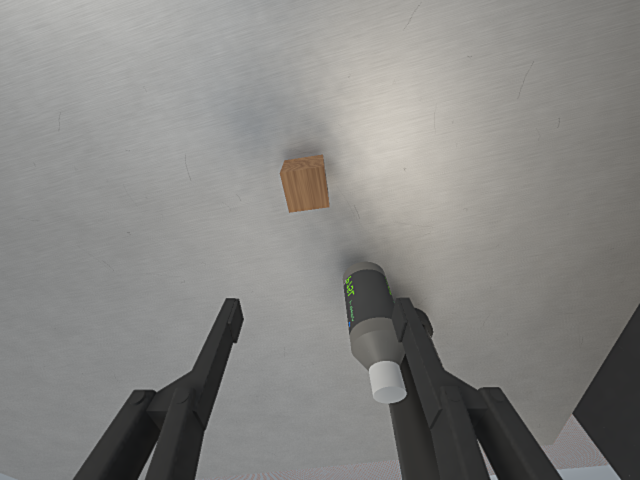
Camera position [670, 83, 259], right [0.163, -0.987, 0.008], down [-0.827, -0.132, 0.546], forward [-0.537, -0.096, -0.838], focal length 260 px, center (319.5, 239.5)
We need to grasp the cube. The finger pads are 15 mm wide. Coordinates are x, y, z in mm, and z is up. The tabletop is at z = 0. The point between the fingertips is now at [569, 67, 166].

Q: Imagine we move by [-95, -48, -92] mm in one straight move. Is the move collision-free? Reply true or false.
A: false

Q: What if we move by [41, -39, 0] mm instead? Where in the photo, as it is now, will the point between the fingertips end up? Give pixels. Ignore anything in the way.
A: [419, 255]

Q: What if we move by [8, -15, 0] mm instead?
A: [350, 301]

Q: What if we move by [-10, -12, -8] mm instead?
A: [336, 312]

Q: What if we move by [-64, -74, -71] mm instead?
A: [386, 305]

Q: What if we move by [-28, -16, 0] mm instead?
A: [337, 345]

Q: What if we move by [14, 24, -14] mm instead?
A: [277, 264]

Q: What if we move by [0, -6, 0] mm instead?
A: [329, 309]

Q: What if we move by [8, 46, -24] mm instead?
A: [238, 257]
